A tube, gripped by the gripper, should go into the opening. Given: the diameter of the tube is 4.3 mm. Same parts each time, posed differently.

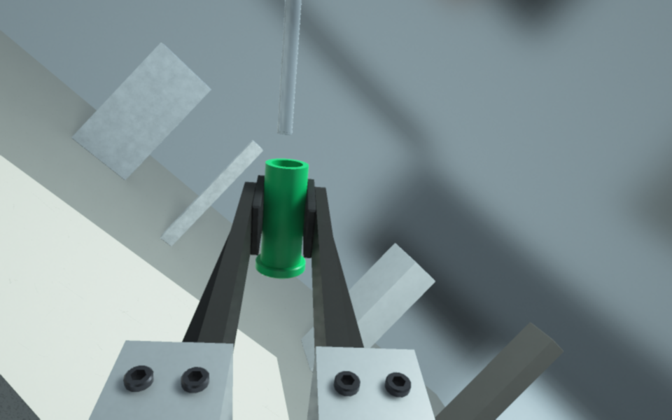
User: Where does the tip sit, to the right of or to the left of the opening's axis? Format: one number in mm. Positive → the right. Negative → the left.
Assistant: -1.4
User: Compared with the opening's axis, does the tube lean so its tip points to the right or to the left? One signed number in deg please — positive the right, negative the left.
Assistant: 0
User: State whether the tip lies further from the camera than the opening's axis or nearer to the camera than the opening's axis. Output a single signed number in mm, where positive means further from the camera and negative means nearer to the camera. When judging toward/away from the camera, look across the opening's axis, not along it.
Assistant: -0.6
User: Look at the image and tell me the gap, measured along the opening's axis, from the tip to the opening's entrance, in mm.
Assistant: 8.9

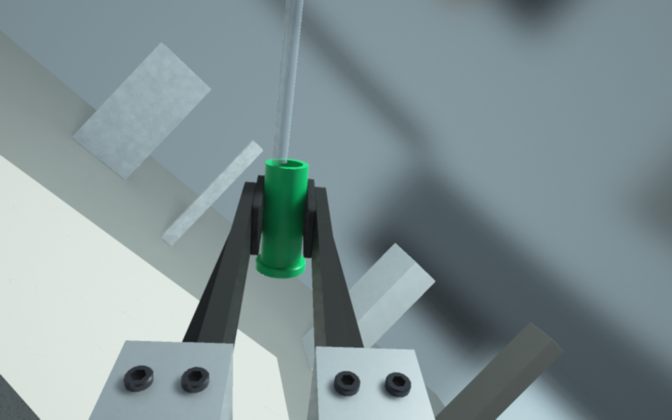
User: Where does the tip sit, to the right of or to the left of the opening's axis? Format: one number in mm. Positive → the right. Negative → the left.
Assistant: -2.3
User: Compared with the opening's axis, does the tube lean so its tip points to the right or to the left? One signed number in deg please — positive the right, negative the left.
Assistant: -2
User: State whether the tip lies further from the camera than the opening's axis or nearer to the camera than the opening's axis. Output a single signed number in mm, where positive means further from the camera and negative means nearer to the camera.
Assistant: -4.8
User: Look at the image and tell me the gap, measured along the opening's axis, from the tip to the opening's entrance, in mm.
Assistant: 1.4

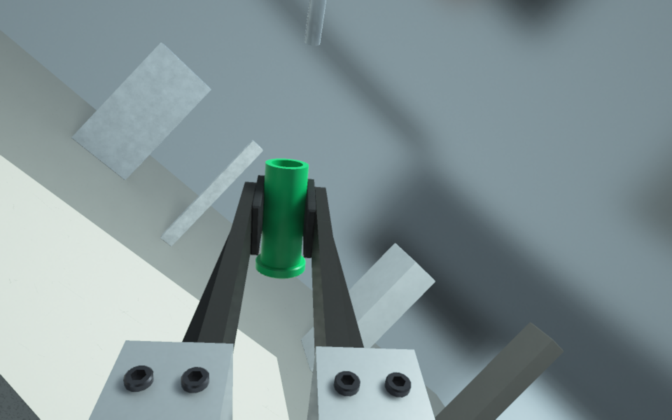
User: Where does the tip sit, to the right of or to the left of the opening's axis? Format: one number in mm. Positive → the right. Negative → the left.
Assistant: 4.5
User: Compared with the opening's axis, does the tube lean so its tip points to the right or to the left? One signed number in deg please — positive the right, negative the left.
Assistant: -3
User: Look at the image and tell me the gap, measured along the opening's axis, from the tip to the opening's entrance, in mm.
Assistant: 34.1
